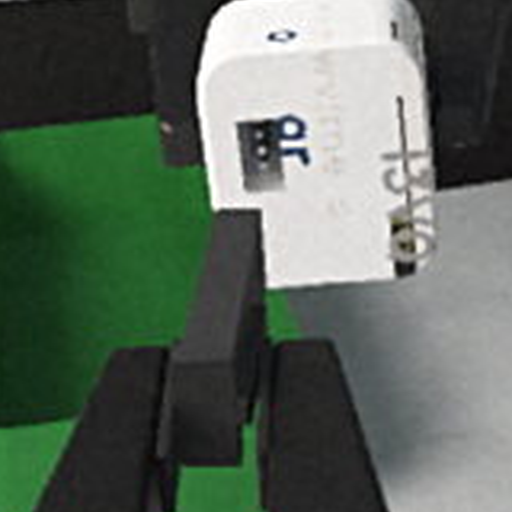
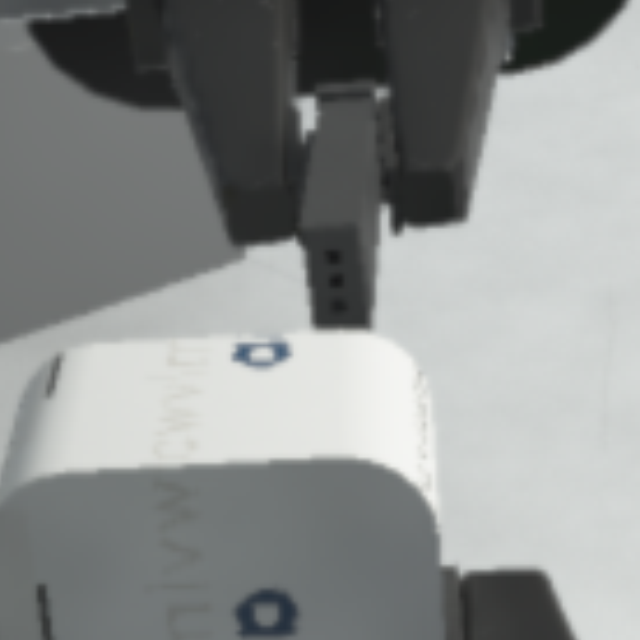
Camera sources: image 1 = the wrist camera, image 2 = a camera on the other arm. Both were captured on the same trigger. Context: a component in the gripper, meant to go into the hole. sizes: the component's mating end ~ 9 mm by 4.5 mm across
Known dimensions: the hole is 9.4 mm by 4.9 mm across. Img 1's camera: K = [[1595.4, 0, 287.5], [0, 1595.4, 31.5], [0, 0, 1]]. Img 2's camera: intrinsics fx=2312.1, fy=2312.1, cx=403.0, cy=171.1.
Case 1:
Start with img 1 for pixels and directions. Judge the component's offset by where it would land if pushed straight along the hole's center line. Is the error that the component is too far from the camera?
No
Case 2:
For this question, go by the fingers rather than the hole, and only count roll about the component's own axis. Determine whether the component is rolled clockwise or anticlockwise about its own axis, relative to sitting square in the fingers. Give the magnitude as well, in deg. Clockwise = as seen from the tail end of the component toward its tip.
0 deg
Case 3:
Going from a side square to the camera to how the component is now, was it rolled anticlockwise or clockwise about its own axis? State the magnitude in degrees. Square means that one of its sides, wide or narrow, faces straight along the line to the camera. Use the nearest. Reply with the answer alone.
Anticlockwise, 15 deg
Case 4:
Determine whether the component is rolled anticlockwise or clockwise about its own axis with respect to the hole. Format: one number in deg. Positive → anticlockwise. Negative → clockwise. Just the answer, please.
-3
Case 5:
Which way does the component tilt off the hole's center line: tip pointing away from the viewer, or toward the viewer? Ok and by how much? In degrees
0 deg
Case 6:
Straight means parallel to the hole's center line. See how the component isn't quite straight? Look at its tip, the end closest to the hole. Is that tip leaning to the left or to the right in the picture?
Right
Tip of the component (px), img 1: (242, 247)
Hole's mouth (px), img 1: (260, 156)
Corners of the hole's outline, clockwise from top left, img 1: (235, 121), (277, 118), (286, 190), (244, 194)
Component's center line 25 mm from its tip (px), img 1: (210, 397)
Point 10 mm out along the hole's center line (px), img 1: (255, 197)
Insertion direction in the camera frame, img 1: [0.04, -0.38, 0.92]
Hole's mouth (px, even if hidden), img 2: (337, 512)
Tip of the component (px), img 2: (336, 281)
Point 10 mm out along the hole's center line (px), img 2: (338, 434)
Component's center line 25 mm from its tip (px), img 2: (350, 151)
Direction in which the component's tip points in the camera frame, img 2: [-0.02, 0.40, -0.92]
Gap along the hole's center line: 0.0267 m
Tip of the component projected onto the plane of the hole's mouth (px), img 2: (334, 464)
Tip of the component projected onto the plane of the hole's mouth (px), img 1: (257, 129)
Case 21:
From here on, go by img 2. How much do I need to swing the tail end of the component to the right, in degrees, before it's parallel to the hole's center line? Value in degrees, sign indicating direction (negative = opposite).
-2
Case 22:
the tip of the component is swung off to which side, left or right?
left
